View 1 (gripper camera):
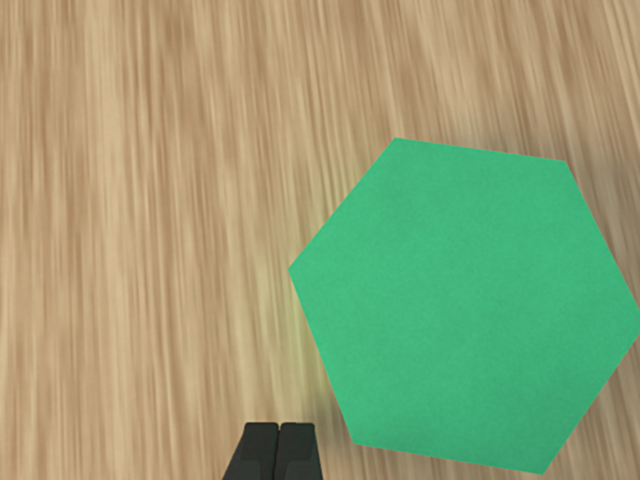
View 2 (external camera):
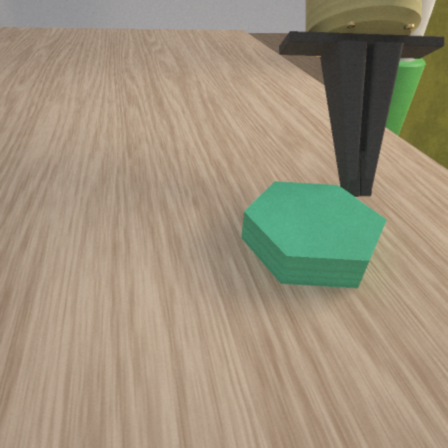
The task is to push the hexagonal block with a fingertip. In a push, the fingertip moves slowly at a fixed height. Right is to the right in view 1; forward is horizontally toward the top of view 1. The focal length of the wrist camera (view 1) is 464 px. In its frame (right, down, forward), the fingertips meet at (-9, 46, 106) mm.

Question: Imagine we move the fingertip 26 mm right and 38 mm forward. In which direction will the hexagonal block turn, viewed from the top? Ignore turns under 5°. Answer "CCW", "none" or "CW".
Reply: CW
